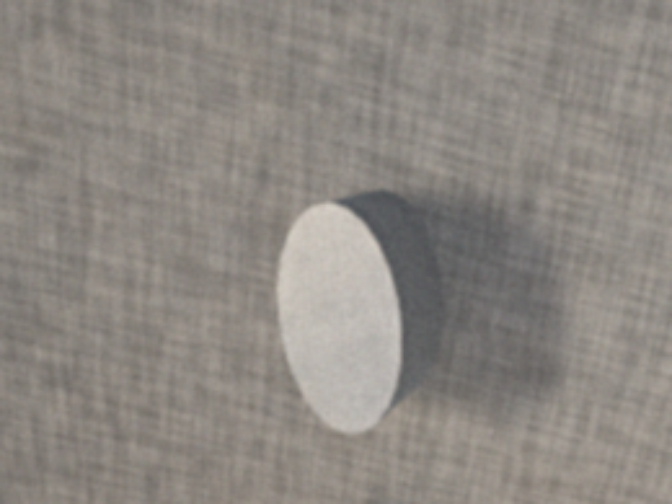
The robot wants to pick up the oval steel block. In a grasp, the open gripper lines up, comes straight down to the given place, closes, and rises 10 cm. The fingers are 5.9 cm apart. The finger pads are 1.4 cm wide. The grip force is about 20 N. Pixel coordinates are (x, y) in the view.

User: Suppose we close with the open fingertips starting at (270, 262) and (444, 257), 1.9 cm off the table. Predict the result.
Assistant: It's held firmly, and lifts cleanly.
